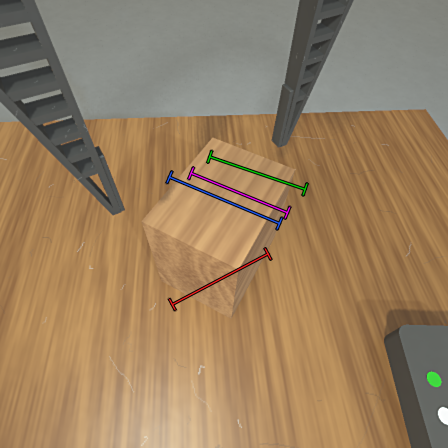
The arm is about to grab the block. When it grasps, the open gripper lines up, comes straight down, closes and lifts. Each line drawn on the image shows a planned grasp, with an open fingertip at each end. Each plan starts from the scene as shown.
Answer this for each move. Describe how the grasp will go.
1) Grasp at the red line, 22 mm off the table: It slips out as the fingers close.
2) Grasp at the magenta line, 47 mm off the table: It's held firmly, and lifts cleanly.
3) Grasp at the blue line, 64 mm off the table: It's held firmly, and lifts cleanly.
